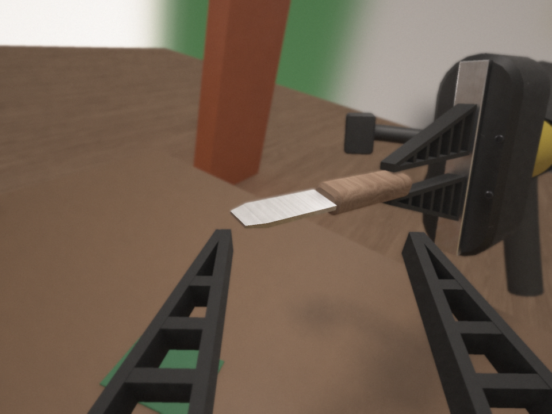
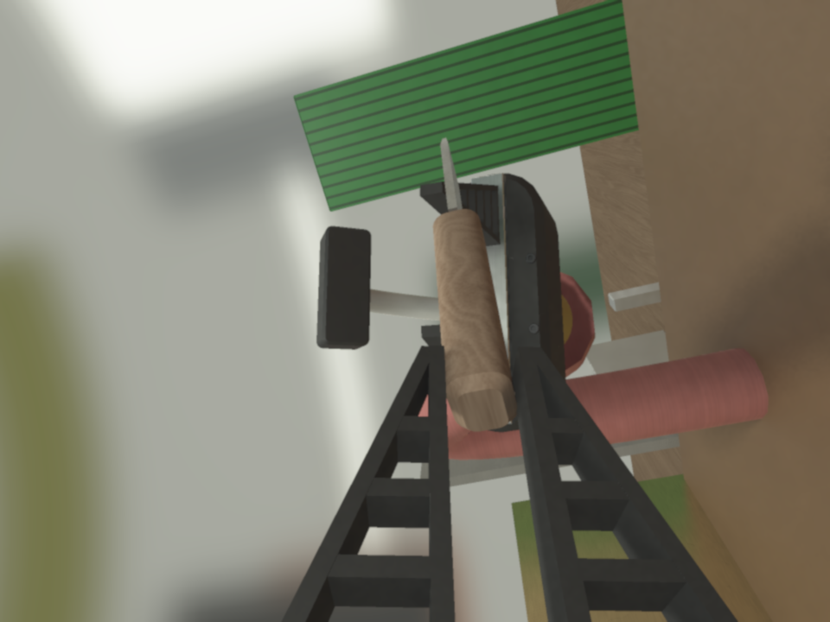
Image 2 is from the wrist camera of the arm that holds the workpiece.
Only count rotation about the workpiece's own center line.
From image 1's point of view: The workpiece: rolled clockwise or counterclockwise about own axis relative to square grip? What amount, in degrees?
15.9° clockwise
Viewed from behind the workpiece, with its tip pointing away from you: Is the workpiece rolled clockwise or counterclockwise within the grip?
Counterclockwise
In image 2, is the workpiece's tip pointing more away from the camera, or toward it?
Away
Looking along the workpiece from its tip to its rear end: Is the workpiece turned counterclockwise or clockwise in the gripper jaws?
Clockwise
